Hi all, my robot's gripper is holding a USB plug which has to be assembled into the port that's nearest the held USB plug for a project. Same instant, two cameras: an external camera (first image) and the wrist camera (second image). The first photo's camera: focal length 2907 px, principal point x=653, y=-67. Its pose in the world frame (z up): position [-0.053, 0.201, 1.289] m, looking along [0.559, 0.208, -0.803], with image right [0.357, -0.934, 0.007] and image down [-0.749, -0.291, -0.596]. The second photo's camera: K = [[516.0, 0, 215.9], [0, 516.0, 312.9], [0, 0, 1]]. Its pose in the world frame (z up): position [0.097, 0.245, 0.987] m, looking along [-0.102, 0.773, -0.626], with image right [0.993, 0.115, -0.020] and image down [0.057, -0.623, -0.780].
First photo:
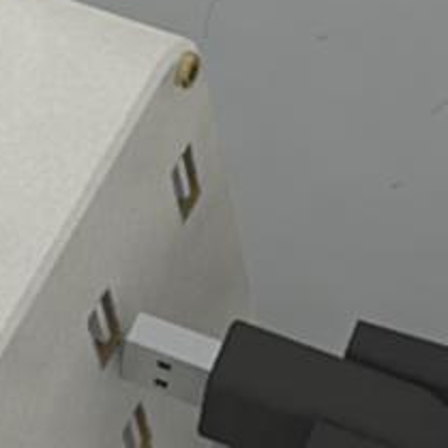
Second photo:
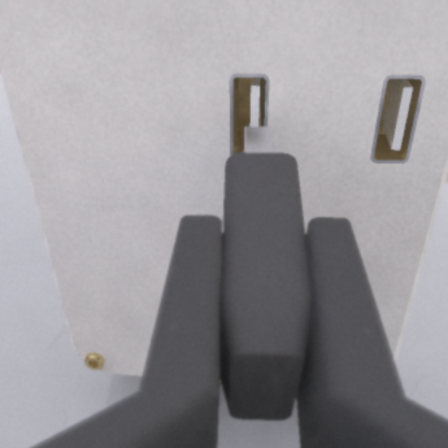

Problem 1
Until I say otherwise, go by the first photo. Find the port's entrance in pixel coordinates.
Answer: x=105, y=328
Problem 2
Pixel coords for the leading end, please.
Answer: x=127, y=344
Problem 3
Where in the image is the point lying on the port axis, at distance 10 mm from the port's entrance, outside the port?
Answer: x=175, y=353
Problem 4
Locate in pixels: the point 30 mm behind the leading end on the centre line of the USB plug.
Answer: x=344, y=425
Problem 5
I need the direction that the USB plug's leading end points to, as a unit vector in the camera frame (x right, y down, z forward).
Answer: [-0.94, -0.35, 0.00]
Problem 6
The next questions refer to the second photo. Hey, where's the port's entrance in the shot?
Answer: x=248, y=118
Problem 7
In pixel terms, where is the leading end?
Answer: x=257, y=158
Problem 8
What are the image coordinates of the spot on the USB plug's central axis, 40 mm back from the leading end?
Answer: x=262, y=357
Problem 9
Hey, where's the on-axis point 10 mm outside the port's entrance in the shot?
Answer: x=244, y=141
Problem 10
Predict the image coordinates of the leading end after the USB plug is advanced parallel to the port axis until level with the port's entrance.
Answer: x=257, y=155
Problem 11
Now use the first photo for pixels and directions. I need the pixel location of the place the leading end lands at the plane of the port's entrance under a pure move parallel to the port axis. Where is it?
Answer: x=117, y=340
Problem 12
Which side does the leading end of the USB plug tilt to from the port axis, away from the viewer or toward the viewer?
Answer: toward
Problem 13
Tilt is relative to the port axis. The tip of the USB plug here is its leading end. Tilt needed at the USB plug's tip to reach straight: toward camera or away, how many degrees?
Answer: Away, 13°
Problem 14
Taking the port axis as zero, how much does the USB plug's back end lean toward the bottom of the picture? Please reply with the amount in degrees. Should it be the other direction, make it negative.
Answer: +1
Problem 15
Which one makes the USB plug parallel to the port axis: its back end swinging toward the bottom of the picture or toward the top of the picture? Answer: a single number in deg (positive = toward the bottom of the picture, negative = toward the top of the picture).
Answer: -1
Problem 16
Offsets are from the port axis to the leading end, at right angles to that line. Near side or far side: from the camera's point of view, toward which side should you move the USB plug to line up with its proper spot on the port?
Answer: Near side
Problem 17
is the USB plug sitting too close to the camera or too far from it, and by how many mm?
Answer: too far from the camera, 6.2 mm
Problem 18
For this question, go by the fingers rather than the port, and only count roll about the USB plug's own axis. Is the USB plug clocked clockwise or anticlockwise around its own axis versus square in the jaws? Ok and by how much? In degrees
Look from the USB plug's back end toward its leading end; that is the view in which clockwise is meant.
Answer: 0°
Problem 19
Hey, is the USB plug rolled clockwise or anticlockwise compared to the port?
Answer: clockwise
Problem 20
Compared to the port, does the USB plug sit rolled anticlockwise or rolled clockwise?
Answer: clockwise
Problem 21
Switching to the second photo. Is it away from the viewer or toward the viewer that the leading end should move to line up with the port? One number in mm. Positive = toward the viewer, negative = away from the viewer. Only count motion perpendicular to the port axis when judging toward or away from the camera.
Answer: +5.7
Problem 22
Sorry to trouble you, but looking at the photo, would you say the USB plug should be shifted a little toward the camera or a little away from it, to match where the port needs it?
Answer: toward
